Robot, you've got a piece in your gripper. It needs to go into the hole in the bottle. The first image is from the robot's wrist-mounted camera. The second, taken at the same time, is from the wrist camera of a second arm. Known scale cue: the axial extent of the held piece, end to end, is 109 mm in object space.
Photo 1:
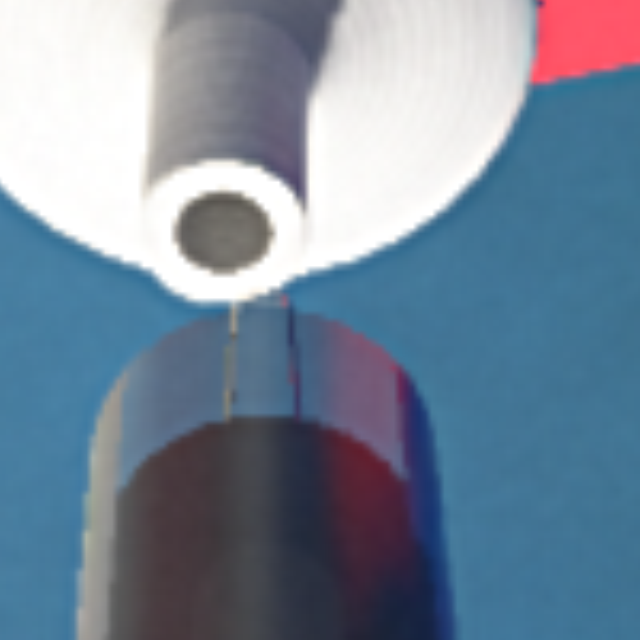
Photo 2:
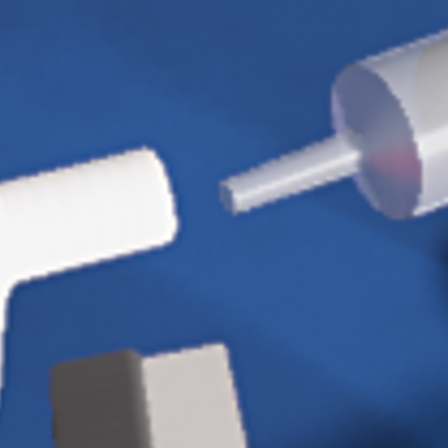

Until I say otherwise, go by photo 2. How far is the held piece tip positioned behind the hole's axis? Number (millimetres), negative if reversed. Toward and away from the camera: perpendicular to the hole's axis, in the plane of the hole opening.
1.6
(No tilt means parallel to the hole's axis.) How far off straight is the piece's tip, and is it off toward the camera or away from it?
7°, toward the camera
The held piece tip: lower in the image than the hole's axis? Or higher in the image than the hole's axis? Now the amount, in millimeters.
lower, 2.7 mm
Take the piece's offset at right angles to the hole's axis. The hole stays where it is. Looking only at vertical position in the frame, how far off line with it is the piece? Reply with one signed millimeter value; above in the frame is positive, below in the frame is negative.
-2.7 mm
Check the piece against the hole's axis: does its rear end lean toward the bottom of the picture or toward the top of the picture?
up
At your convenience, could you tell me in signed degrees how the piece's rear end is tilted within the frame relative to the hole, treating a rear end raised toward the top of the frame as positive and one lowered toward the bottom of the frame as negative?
+6°
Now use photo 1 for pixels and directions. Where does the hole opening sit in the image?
(223, 232)
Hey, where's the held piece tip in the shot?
(262, 314)
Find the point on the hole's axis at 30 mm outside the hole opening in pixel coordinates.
(213, 472)
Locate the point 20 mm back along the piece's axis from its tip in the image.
(264, 438)
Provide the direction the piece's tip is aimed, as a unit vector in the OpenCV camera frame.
[-0.02, -0.47, 0.88]
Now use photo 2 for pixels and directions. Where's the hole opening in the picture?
(158, 194)
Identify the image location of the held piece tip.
(227, 197)
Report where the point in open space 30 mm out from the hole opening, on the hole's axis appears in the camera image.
(363, 143)
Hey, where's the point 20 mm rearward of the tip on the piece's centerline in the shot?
(351, 151)
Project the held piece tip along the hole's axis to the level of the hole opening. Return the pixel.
(160, 214)
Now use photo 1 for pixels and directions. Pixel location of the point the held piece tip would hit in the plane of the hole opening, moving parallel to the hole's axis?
(264, 242)
